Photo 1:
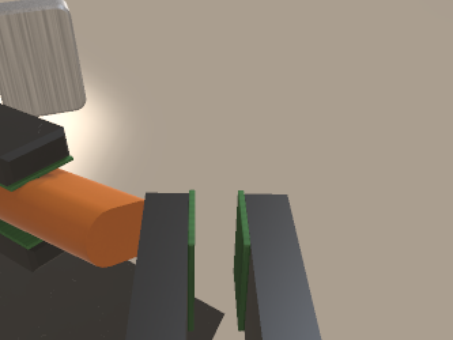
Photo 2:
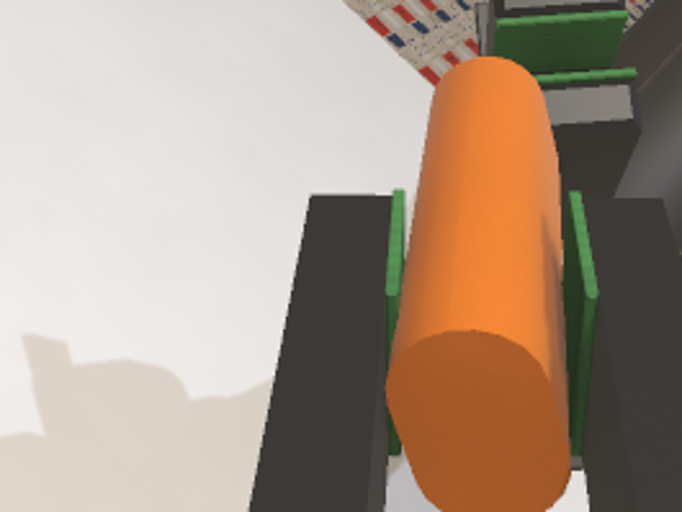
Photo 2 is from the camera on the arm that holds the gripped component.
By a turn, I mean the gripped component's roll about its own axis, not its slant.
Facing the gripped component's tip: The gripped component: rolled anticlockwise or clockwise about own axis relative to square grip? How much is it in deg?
clockwise, 15°
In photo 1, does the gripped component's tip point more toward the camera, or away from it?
toward
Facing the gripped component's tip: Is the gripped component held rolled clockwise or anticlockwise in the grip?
clockwise
